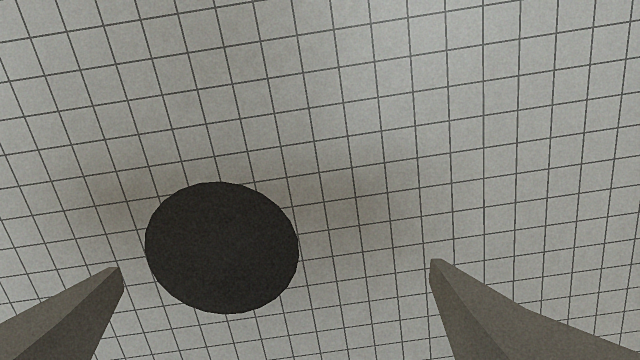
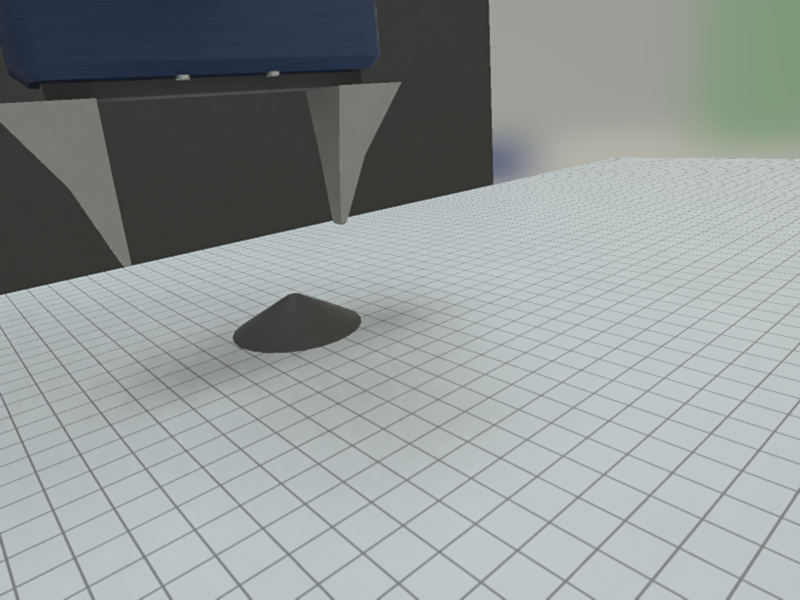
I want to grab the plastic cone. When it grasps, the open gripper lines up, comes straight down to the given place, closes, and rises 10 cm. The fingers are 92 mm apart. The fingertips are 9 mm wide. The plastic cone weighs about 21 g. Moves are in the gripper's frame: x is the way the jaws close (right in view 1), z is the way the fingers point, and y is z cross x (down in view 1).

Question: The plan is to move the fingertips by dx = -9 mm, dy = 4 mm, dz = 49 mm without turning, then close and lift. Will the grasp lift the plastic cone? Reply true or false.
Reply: false

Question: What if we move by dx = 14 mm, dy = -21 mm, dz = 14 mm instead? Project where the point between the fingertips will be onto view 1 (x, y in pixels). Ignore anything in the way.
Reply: (320, 188)

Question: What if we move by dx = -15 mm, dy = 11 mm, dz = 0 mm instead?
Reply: (228, 305)

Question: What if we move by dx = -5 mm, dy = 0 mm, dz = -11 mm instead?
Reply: (257, 297)

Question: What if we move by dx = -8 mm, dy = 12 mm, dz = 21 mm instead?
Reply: (259, 267)
